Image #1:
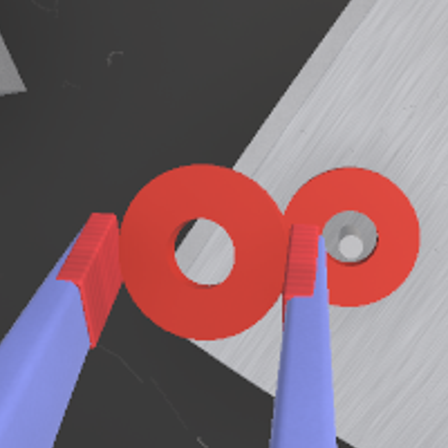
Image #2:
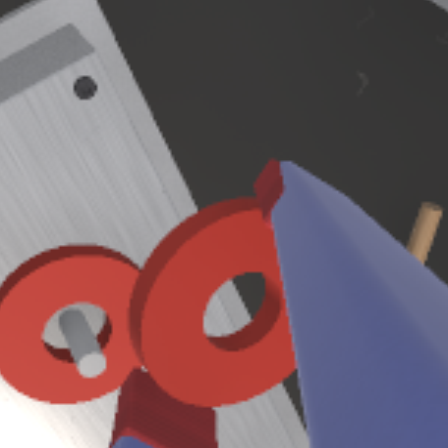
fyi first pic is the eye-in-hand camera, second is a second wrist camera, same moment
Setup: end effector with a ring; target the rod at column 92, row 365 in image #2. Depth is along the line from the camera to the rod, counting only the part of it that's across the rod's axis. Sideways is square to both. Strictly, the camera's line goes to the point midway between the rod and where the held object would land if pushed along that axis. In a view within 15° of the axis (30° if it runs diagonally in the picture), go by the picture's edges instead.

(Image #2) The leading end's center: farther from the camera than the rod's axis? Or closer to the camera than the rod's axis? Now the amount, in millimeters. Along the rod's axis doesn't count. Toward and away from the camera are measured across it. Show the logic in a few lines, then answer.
Leading end at [228, 298], rod at [92, 365]
Gap along the axis ≈ 23.7 mm
Pushed straight on, it lands at [183, 238]
Its miss has a component of 64.5 px closer to the camera
Scale that way ≈ 4.0 px/mm
Offset = 64.5 / 4.0 = 16.1 mm
So: Closer, 16.1 mm

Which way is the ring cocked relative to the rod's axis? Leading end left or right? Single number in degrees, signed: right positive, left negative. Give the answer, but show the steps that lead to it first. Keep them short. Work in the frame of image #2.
Leading end at [228, 298]
10 mm back along its center line: [256, 323]
If it were straight, that would be at [250, 327]
The difference has a component of 6.8 px right
At about 5.9 px/mm, that's 6.8 / 5.9 = 1.2 mm
Its tail end leans asin(1.2 / 10) = 7° that way, so its leading end points left
So: -7
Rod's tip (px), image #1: [351, 247]
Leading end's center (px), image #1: [206, 251]
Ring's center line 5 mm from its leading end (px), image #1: [200, 253]
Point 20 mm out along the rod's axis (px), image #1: [353, 262]
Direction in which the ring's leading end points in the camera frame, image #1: [0.08, 0.02, 1.00]
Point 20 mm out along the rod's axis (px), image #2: [120, 423]
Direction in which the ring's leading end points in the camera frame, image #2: [-0.45, -0.34, 0.83]
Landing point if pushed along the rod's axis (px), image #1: [222, 234]
